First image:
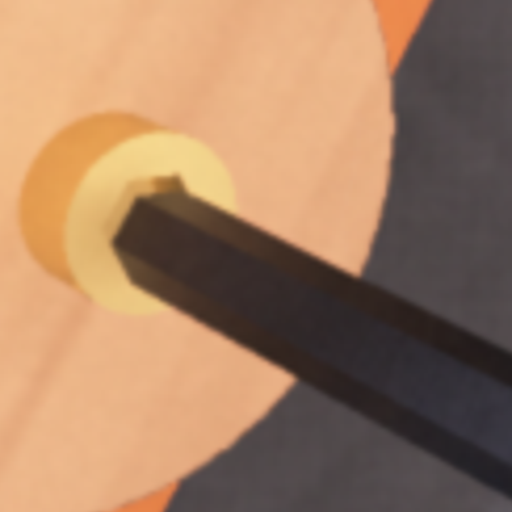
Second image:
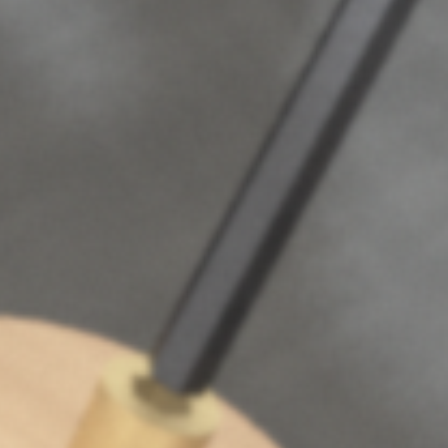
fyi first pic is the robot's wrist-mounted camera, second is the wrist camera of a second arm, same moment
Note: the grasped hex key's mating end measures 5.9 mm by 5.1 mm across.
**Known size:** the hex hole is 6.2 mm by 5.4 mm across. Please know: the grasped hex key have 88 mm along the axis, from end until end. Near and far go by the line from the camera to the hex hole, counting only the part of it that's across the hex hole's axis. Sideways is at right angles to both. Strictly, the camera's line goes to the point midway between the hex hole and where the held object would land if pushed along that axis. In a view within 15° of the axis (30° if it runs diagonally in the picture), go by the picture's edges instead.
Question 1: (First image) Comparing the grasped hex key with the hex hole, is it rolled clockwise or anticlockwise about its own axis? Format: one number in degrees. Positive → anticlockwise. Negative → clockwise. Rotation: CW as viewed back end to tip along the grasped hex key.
0
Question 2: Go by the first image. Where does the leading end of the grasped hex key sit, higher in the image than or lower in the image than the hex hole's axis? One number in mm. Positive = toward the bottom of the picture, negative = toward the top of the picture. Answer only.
0.5
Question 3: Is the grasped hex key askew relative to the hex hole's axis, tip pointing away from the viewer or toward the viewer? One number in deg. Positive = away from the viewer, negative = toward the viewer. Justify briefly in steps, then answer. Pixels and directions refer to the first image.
If it were straight, the grasped hex key would be seen about 25° from end-on
It's seen about 32° from end-on
Its back end leans 32 - 25 = 7° away from the viewer, so its tip points toward the viewer
Answer: -7
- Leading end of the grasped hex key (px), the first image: (153, 234)
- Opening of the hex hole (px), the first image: (152, 223)
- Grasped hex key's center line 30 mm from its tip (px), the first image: (438, 386)
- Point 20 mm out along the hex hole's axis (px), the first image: (293, 294)
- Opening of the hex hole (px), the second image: (162, 394)
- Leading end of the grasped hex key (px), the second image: (173, 381)
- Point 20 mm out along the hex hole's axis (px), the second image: (256, 199)
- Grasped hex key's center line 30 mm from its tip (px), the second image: (338, 76)
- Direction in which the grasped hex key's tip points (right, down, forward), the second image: [-0.45, 0.88, 0.16]
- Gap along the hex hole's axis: 1.9 mm
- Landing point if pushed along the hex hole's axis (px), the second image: (164, 400)
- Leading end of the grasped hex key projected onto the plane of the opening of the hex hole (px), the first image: (141, 228)
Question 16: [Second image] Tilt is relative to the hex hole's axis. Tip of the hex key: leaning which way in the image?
Left
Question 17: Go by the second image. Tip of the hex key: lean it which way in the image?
Right
